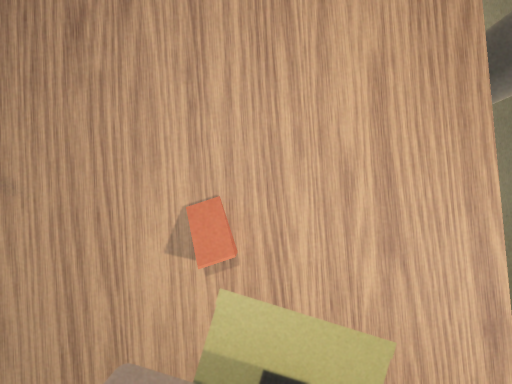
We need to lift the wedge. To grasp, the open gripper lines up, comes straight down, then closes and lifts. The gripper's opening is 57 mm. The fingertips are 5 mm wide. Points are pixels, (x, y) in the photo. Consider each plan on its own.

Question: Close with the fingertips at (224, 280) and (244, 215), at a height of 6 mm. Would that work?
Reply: No

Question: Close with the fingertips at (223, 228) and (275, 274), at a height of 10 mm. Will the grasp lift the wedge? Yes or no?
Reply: No
